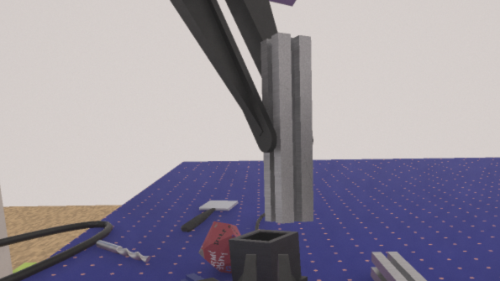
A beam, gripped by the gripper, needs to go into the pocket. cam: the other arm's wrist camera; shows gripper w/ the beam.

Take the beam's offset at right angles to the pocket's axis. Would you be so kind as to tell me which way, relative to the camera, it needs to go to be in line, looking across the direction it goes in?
Away from the camera
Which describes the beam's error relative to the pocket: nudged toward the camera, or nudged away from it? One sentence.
It's nudged toward the camera.
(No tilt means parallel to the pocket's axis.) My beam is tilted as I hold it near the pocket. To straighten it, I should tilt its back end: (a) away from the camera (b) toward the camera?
b
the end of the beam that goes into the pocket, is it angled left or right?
left
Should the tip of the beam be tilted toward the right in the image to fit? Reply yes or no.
yes
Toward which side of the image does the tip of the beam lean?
Left
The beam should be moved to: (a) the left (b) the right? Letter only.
a
